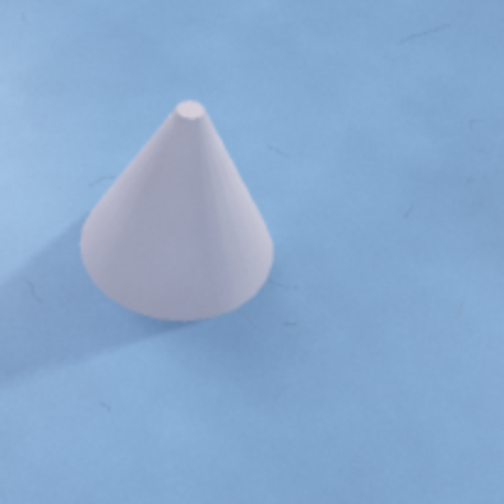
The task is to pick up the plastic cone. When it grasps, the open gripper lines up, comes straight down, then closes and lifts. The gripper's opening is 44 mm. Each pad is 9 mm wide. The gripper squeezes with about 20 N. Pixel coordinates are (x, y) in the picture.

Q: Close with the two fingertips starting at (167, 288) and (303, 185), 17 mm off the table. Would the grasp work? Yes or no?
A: No
